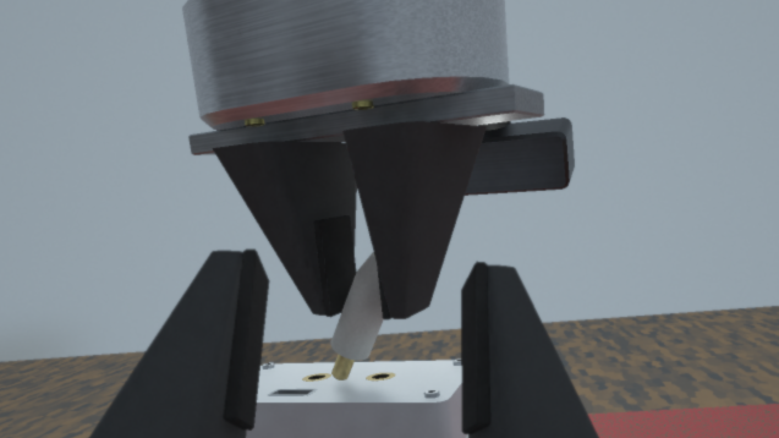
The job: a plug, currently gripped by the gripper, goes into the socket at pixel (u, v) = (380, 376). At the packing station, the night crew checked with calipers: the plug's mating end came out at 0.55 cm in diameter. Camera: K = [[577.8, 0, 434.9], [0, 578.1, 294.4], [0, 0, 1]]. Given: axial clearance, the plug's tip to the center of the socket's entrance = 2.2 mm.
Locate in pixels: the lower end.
[339, 376]
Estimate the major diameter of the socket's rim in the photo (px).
18 px
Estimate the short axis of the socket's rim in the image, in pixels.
5 px
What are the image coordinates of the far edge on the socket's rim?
[380, 374]
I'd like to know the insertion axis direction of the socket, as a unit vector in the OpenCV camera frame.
[0.09, 0.99, 0.13]
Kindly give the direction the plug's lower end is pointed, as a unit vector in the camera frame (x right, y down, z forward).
[-0.37, 0.85, 0.38]
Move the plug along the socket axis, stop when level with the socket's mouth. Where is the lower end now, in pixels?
[339, 383]
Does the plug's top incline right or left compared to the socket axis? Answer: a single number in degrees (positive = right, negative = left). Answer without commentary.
+24
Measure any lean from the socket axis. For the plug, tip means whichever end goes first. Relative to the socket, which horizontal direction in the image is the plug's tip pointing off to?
Left
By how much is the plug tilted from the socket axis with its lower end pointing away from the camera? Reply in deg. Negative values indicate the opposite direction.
+21
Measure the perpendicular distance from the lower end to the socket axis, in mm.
13.1 mm
